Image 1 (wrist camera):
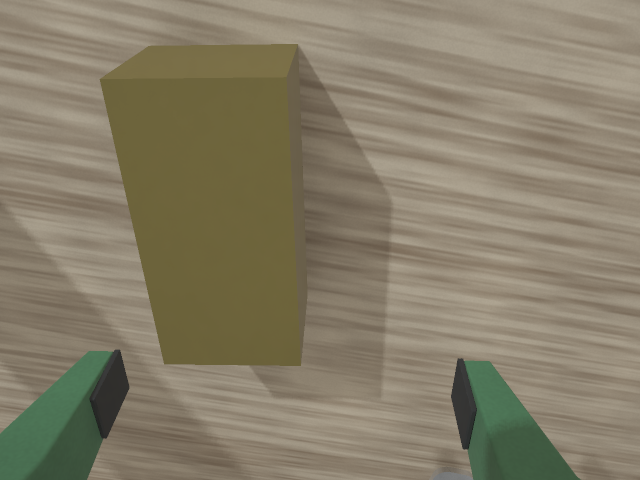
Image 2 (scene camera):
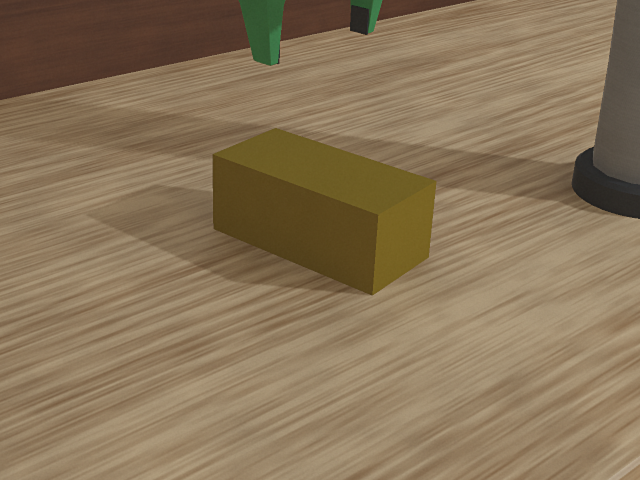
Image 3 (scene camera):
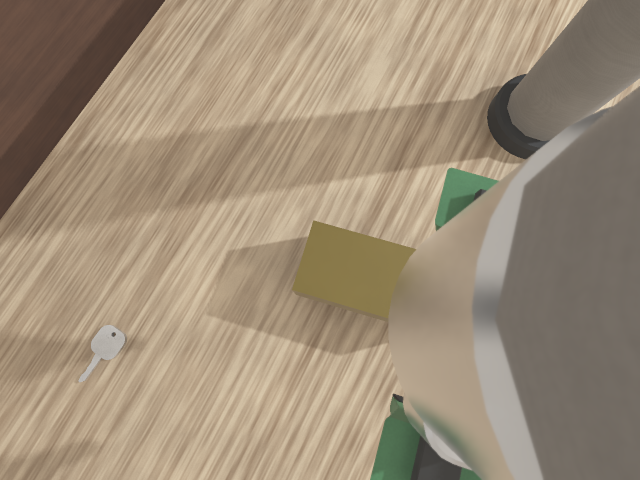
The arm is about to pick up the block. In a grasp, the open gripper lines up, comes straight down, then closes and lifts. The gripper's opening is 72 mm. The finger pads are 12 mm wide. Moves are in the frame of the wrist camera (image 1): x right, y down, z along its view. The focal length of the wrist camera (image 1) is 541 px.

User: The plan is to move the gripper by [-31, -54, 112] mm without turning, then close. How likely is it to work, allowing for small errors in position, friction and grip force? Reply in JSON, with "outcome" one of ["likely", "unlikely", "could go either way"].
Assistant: {"outcome": "likely"}
